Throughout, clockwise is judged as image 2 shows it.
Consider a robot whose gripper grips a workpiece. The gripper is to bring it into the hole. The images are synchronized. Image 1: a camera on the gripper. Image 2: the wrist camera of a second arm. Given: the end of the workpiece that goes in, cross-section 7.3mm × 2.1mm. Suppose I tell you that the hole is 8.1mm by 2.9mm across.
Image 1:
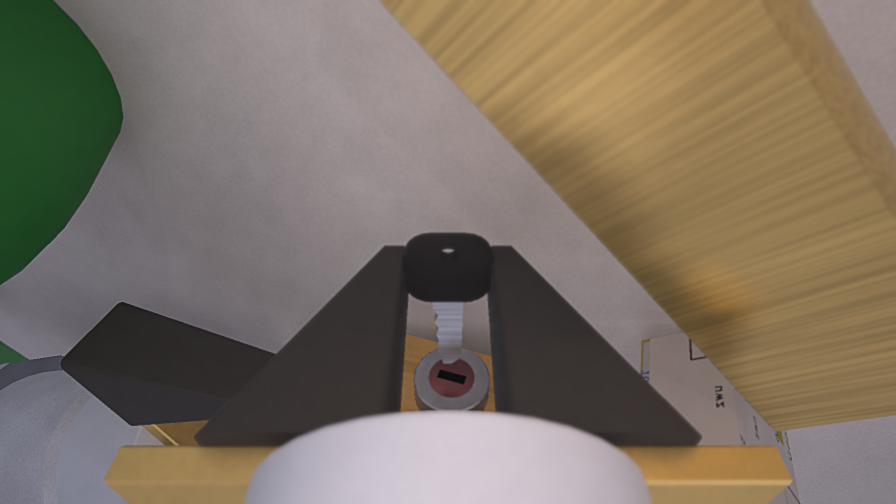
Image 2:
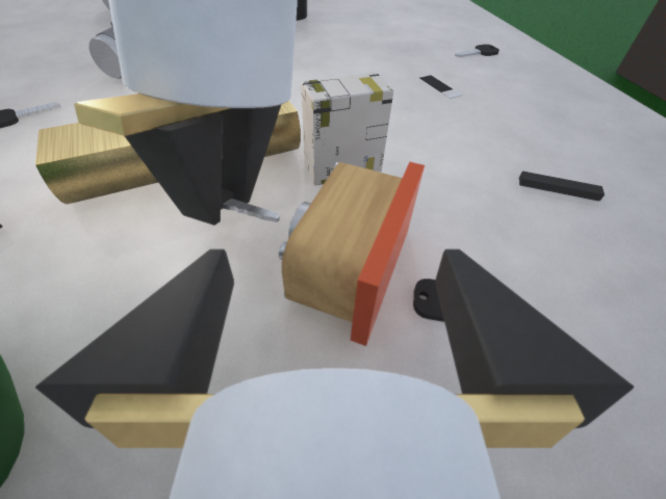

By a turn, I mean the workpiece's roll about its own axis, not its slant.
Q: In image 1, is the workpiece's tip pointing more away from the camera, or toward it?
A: away
